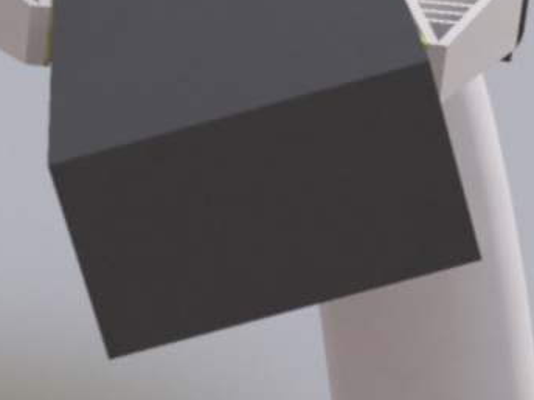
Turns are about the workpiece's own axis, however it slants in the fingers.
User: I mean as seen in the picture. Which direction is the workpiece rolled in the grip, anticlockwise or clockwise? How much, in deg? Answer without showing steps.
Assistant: Anticlockwise, 22 deg
